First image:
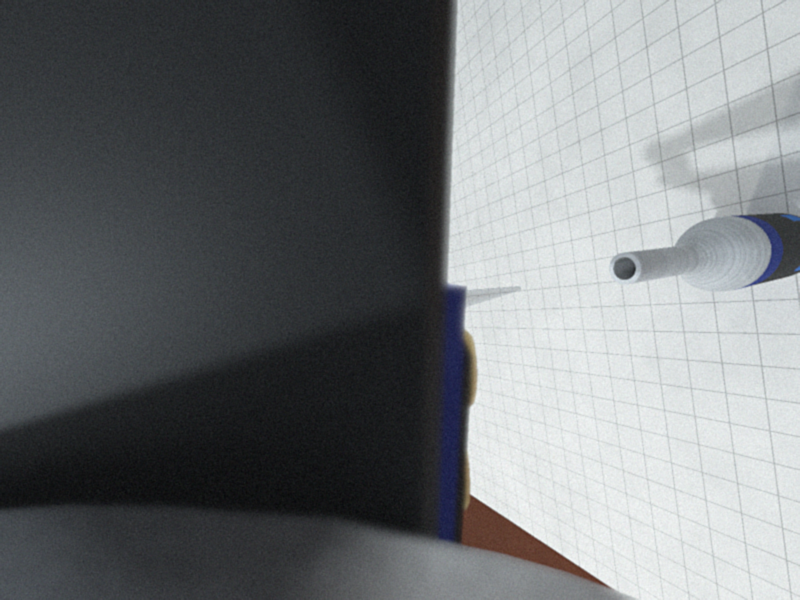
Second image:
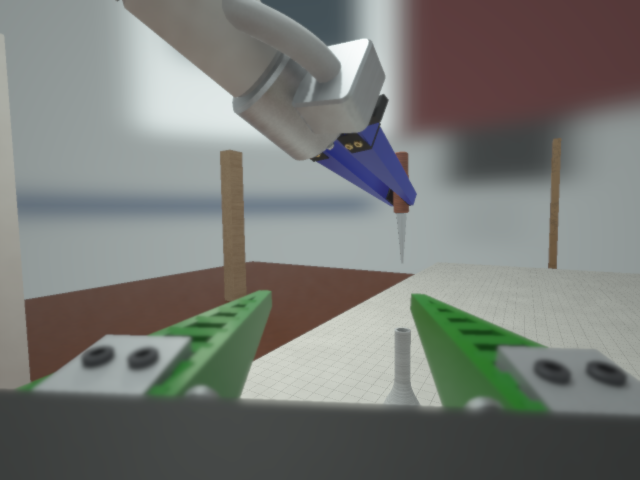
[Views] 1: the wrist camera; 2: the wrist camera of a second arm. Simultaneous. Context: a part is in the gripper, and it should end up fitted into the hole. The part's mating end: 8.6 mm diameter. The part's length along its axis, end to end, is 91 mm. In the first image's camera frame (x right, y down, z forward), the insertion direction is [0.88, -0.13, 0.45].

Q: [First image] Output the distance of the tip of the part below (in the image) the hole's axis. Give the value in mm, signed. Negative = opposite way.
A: 1.4

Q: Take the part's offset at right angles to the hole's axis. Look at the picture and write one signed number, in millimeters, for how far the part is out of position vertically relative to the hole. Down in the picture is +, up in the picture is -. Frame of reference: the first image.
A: +1.4 mm

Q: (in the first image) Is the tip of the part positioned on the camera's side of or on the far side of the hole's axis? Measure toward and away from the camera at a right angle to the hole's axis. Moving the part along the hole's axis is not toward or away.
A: far side

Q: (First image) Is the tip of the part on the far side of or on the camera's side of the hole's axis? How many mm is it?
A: 3.2 mm to the far side

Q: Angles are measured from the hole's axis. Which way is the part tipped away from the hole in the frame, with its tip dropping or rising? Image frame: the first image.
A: rising

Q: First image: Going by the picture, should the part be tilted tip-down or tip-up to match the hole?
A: tip-down
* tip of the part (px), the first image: (519, 288)
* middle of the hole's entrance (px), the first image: (624, 268)
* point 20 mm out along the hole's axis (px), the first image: (592, 273)
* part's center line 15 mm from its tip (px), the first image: (485, 294)
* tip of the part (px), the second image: (402, 263)
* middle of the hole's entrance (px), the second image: (402, 329)
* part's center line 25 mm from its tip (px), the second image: (401, 233)
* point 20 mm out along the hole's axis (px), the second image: (402, 306)
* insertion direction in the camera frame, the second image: [0.01, 1.00, 0.07]
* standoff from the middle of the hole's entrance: 55.3 mm
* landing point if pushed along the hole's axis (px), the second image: (401, 328)
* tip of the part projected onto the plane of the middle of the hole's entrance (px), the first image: (617, 273)
